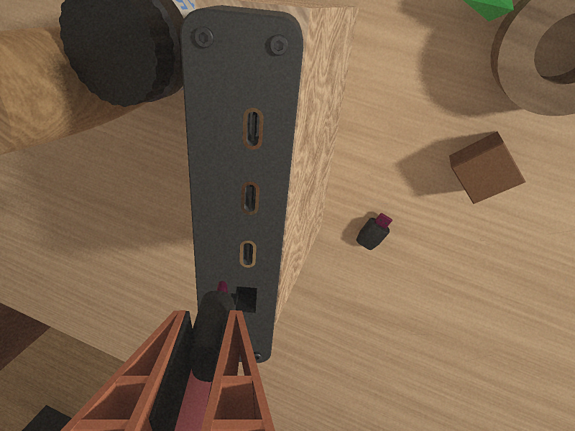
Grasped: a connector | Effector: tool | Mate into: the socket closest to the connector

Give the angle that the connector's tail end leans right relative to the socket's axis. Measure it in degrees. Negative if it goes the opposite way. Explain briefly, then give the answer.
Tip at (223, 291)
20 mm back along its center line: (210, 349)
If it were straight, that would be at (209, 352)
The difference has a component of 0.4 px right
At about 4.3 px/mm, that's 0.4 / 4.3 = 0.1 mm
Its tail end leans asin(0.1 / 20) = 0° that way
Answer: 0
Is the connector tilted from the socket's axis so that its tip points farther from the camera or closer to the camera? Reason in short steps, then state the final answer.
If it were straight, the connector would be seen about 46° from end-on
It's seen about 42° from end-on
Its tail end leans 46 - 42 = 4° closer to the camera, so its tip points farther from the camera
Answer: farther
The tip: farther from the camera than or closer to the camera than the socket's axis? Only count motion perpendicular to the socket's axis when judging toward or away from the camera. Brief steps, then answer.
Tip at (223, 291), socket at (247, 254)
Gap along the axis ≈ 13.9 mm
Pushed straight in, it lands at (231, 260)
Its miss has a component of 9.2 px farther from the camera
Scale that way ≈ 2.46 px/mm
Offset = 9.2 / 2.46 = 3.7 mm
Answer: farther
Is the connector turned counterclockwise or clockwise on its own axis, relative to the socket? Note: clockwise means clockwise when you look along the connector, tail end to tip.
counterclockwise
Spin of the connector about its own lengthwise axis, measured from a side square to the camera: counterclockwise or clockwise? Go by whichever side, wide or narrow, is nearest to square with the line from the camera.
counterclockwise
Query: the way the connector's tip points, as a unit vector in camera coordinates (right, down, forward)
[0.00, -0.49, 0.87]
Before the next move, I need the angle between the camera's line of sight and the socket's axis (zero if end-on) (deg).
39°
